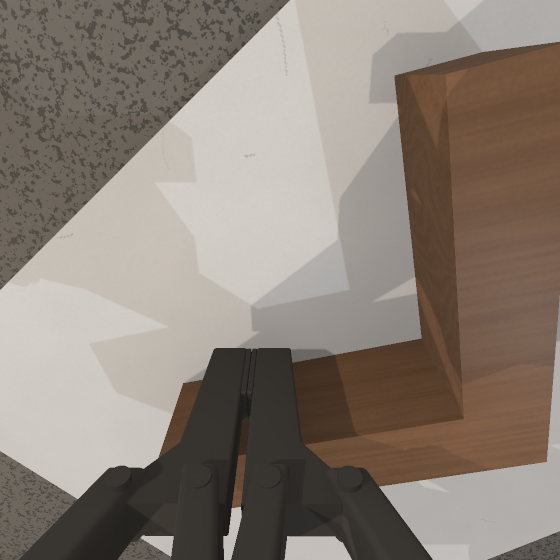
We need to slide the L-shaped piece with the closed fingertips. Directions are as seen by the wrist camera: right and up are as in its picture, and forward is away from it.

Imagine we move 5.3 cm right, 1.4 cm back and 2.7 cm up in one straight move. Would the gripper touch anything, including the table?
Yes
